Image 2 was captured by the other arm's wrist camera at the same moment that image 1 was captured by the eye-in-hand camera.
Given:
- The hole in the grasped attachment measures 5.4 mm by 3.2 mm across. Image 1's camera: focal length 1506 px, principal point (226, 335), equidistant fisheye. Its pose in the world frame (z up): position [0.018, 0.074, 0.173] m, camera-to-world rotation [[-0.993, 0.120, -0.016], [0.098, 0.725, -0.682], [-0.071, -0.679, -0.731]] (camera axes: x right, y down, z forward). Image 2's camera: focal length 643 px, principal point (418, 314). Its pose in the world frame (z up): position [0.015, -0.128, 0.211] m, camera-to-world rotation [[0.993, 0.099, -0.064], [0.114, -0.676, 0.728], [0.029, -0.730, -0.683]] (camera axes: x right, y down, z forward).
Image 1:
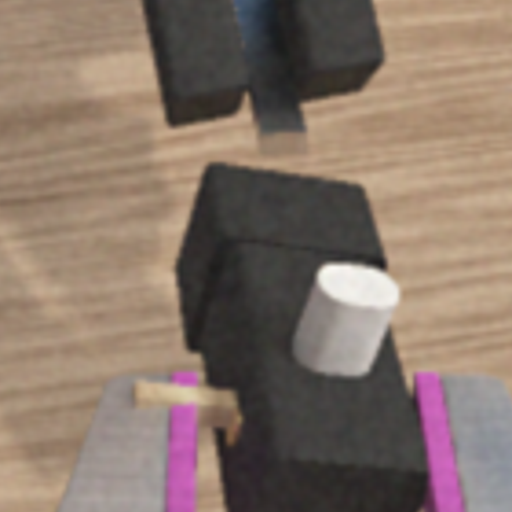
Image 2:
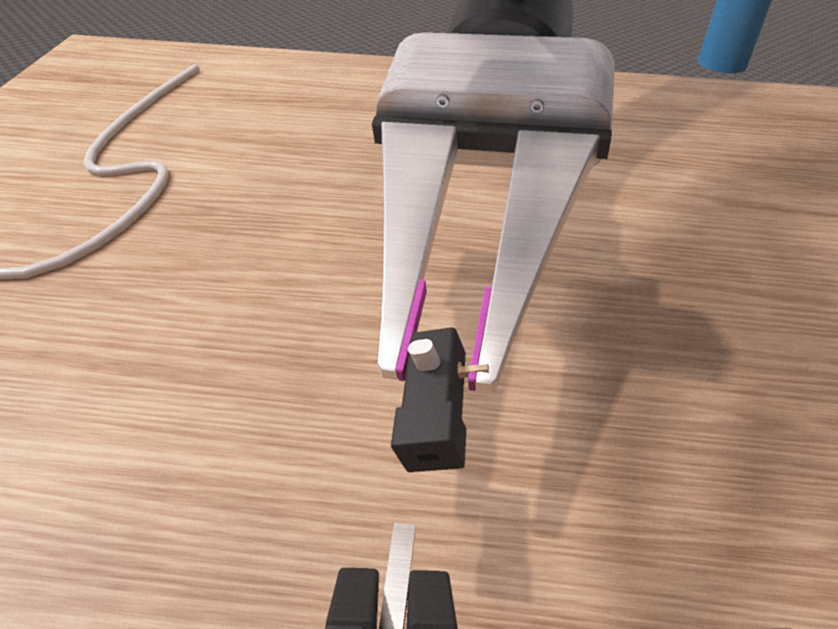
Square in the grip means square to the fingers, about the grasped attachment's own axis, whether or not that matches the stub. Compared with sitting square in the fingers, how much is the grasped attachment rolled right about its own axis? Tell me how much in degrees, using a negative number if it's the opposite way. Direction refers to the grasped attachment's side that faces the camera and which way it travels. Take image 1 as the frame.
15
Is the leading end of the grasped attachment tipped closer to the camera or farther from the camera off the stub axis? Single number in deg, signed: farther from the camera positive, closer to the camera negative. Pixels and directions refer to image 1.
-2
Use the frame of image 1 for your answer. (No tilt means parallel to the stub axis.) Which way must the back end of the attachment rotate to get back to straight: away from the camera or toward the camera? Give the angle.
Toward the camera, 2°
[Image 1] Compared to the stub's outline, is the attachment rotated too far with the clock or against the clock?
with
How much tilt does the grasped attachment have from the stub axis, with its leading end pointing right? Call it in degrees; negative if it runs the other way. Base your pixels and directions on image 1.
-1
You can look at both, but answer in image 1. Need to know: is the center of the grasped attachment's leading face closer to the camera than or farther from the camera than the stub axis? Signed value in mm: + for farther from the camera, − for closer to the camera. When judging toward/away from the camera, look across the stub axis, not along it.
-2.6
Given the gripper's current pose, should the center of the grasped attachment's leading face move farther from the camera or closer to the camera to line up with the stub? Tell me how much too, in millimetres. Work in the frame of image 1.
Farther, 2.6 mm
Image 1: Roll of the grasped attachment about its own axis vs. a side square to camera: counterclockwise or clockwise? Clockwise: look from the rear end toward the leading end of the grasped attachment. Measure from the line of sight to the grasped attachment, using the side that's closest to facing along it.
Clockwise
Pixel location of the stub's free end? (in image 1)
(283, 144)
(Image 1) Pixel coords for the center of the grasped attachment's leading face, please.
(268, 228)
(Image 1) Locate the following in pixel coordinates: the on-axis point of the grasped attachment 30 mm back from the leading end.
(317, 452)
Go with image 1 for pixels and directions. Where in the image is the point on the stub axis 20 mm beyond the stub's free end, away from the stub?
(308, 257)
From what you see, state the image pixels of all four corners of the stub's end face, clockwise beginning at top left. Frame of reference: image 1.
(260, 134), (307, 132), (307, 154), (260, 156)
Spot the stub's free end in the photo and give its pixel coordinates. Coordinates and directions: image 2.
(405, 525)
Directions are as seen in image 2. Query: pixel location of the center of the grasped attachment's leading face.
(427, 457)
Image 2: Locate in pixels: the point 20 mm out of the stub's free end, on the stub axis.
(415, 451)
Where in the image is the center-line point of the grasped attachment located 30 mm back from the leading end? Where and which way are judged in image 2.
(436, 365)
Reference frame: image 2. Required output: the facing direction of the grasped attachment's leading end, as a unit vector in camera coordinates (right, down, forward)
[-0.09, 0.73, -0.67]
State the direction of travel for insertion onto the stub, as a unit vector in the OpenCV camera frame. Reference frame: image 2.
[-0.12, 0.75, -0.65]
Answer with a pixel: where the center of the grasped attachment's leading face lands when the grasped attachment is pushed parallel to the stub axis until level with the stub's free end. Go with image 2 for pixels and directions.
(420, 523)
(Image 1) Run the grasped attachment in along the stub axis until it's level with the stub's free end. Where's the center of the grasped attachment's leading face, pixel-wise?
(249, 130)
